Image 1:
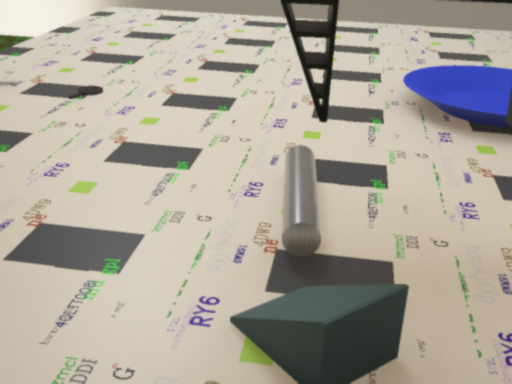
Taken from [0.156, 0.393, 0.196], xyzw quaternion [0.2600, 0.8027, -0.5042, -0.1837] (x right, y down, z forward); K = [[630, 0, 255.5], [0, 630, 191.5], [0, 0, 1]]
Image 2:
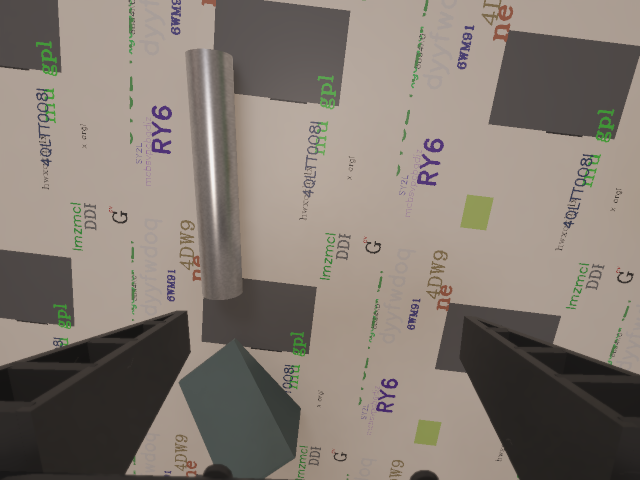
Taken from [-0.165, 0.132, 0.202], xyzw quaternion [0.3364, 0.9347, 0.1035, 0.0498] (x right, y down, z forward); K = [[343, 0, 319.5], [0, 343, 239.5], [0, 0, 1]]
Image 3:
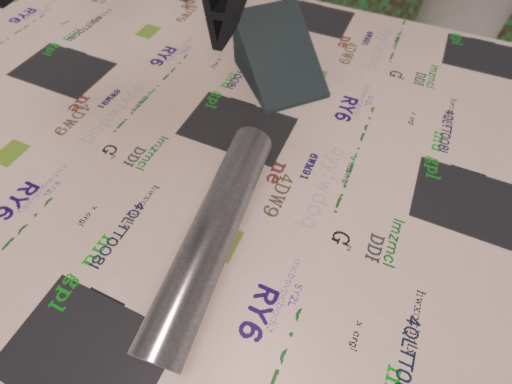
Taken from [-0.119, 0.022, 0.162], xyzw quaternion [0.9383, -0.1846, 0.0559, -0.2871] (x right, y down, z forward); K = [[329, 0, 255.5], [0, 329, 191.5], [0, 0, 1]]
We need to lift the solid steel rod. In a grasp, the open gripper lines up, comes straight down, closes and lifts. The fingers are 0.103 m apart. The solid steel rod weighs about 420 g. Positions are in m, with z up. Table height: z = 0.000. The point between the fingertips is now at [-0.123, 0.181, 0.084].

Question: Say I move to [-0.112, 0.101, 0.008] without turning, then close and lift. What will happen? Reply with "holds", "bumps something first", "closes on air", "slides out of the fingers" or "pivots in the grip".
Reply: holds
